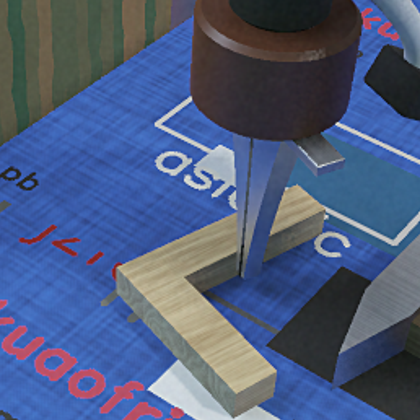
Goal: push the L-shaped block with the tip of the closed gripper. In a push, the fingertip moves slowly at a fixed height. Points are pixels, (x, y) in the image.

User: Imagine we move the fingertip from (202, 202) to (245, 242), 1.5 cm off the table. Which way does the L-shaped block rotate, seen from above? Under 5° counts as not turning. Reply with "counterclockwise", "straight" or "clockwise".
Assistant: clockwise
